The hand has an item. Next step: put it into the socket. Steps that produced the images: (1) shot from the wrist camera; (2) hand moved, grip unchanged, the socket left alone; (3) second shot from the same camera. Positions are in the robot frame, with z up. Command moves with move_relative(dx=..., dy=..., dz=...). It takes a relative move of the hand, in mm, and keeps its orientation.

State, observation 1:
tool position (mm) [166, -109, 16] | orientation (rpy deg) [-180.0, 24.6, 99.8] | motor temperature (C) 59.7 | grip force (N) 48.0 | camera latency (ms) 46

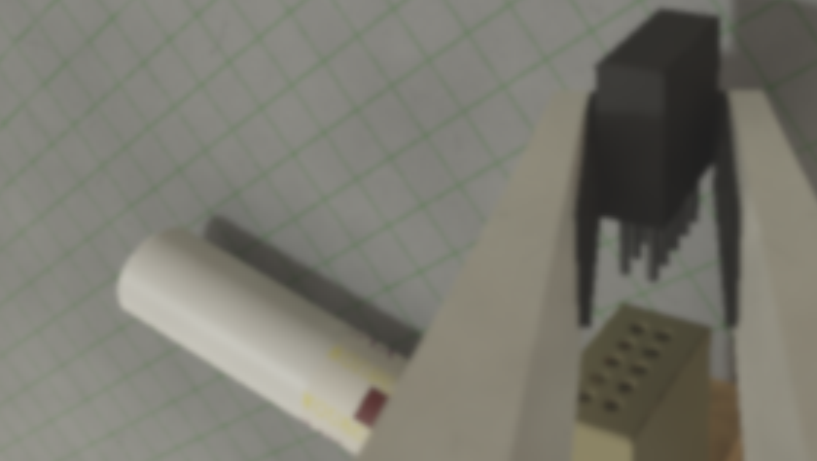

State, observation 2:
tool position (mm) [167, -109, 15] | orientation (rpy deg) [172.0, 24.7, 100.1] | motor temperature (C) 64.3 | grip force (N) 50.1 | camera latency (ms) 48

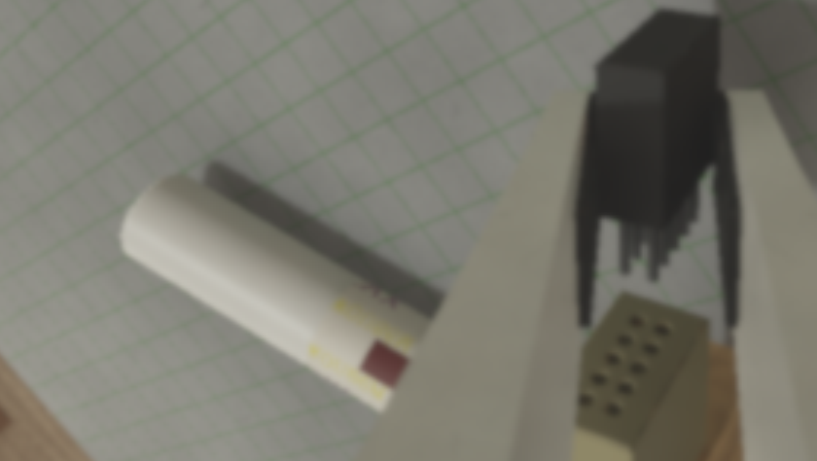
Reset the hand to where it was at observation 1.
move_relative(dx=-1, dy=0, dz=1)
